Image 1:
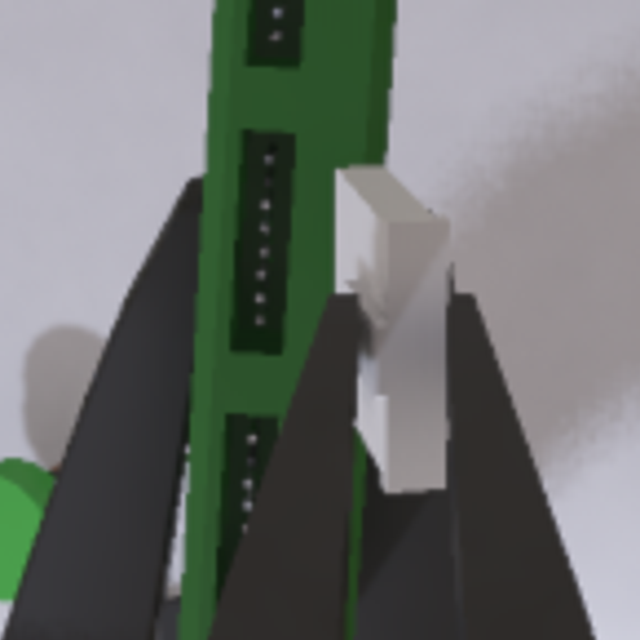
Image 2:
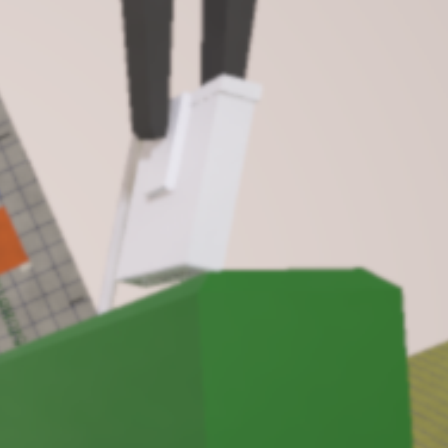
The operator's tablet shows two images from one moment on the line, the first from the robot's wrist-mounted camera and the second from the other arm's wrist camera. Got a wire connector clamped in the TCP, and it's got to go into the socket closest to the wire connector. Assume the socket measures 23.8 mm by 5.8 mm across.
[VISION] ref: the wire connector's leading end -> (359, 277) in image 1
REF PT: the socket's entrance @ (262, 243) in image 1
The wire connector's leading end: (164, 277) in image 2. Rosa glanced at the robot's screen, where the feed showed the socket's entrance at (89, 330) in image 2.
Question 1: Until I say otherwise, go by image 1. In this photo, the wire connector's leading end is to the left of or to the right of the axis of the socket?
Right
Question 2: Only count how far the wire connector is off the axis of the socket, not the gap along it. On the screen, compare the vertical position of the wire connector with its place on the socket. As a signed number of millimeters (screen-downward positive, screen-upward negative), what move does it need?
-2 mm
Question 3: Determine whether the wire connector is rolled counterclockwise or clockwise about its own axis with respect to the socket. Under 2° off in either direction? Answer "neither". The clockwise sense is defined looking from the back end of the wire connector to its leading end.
Counterclockwise
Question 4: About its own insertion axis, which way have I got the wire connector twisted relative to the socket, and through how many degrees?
Counterclockwise, through 4 degrees.
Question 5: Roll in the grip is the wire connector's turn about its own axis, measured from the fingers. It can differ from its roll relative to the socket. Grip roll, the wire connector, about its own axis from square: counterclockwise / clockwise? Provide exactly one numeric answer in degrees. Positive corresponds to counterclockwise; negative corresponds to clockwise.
0
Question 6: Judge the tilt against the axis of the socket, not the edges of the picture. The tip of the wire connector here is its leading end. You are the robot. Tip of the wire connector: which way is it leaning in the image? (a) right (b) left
b
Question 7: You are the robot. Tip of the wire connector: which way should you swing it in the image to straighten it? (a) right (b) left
a
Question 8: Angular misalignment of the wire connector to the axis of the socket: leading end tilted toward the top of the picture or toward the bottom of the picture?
Up
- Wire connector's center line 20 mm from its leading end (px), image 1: (405, 341)
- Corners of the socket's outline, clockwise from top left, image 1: (241, 129), (296, 133), (283, 355), (228, 352)
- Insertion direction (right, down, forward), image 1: [0.00, -0.13, 0.99]
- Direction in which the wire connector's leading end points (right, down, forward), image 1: [-0.23, -0.18, 0.96]
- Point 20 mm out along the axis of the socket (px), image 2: (82, 185)
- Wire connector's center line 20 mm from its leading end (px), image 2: (192, 136)
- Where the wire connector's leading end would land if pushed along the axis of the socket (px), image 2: (167, 327)
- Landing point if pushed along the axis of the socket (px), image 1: (361, 262)
